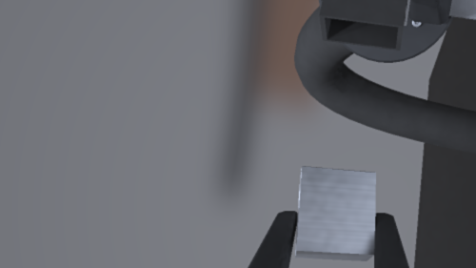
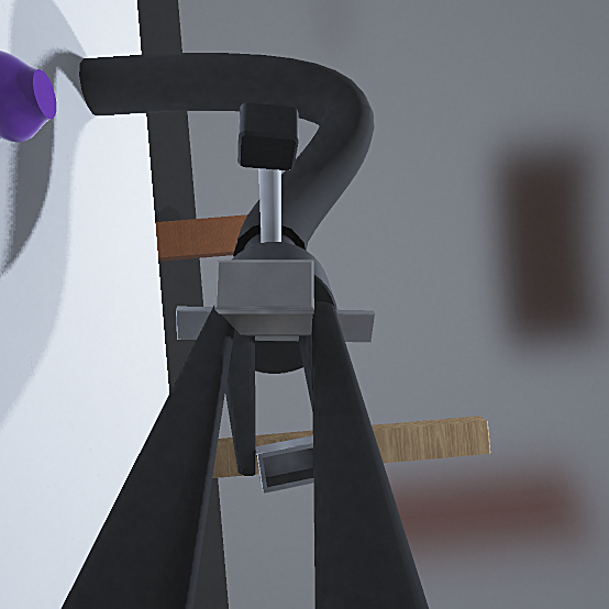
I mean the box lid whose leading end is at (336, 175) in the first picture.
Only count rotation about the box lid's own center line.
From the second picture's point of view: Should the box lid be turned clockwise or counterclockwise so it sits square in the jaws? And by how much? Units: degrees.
10° clockwise
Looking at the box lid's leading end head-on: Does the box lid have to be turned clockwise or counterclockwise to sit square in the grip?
Clockwise
